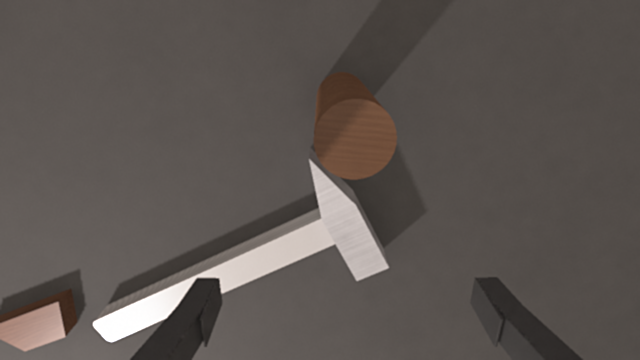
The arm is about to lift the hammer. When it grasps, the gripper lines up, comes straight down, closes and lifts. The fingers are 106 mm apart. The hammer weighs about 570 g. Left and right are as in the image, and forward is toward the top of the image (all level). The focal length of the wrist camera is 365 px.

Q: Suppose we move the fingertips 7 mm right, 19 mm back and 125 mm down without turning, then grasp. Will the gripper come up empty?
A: No.

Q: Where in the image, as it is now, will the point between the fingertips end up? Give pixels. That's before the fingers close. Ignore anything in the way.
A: [344, 204]

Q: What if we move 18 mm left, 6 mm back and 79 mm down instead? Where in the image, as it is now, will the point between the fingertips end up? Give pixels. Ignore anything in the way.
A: [310, 216]

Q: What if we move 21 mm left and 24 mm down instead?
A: [299, 258]

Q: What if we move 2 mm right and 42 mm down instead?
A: [345, 238]

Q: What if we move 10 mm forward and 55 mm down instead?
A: [340, 211]

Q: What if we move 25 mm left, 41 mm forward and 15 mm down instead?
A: [287, 187]

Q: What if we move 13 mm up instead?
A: [348, 312]

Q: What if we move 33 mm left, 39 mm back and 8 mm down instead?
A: [274, 346]
